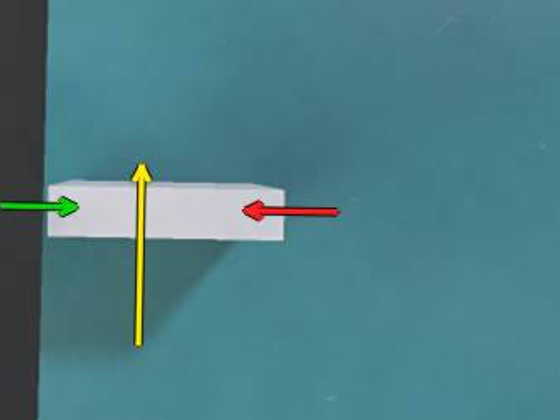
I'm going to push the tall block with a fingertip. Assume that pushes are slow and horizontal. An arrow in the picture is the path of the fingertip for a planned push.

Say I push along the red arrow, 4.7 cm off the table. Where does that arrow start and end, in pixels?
From (336, 212) to (246, 210)

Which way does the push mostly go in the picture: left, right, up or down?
left

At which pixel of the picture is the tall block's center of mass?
(163, 206)

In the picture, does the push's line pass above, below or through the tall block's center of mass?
Through it

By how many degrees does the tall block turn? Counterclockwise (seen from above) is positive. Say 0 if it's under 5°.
0
